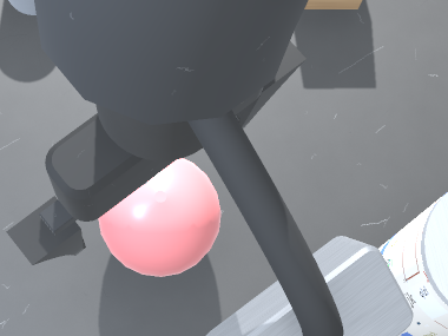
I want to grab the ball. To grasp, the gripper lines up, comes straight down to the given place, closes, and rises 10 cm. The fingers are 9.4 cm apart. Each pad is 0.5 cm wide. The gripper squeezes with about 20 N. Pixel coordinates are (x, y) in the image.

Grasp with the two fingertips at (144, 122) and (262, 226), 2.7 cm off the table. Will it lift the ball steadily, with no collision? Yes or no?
No
